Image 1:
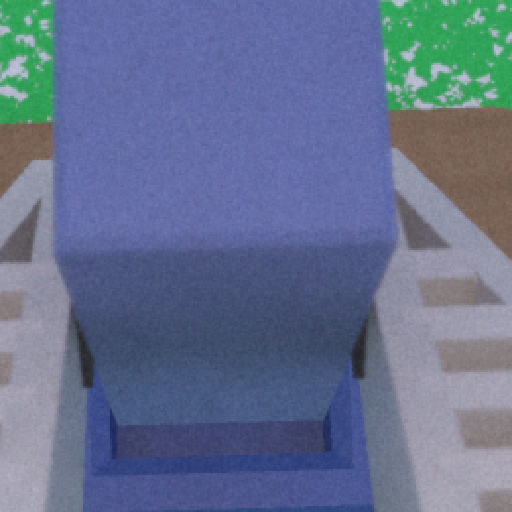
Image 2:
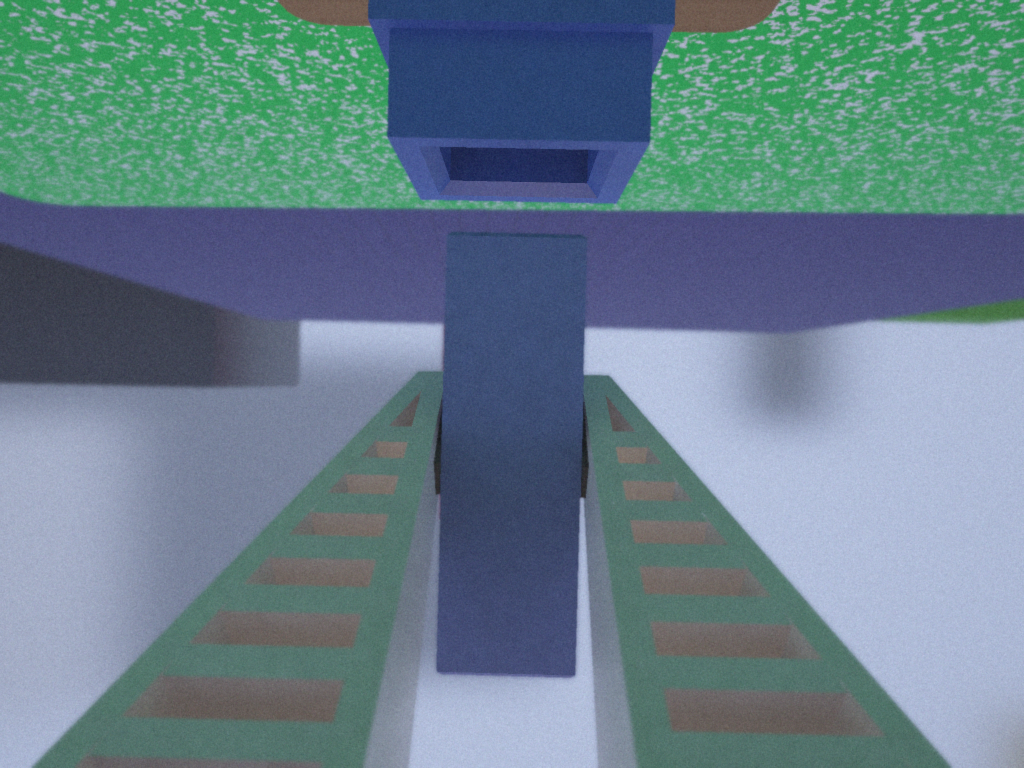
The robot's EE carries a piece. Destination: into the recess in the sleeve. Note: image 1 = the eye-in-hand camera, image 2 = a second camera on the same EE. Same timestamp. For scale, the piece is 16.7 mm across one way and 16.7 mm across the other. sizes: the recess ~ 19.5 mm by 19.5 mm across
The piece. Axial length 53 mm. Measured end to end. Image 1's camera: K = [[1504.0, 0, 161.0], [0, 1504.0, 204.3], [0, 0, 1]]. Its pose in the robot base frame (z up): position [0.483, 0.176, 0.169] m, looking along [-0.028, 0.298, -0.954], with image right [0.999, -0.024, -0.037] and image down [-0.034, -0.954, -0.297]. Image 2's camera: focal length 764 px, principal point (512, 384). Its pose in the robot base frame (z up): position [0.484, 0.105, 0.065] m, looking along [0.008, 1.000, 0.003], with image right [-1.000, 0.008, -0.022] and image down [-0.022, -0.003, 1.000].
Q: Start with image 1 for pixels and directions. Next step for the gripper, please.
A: It's lined up and straight, so guide it straight in.
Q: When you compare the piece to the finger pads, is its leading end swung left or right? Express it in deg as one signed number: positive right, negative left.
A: 0
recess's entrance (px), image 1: (217, 342)
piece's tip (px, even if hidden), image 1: (216, 324)
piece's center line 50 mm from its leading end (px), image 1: (218, 105)
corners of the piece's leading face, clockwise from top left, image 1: (122, 237), (305, 232), (315, 414), (125, 420)
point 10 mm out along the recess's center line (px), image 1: (217, 317)
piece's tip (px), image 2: (517, 244)
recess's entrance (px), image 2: (518, 175)
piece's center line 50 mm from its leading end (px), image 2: (507, 630)
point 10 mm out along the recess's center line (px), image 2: (516, 252)
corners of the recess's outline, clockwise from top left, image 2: (435, 151), (602, 154), (586, 195), (450, 192)
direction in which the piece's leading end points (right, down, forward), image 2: [0.03, -1.00, -0.01]
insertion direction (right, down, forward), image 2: [0.02, -1.00, 0.00]
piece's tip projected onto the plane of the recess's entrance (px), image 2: (518, 174)
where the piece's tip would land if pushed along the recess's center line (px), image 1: (217, 346)
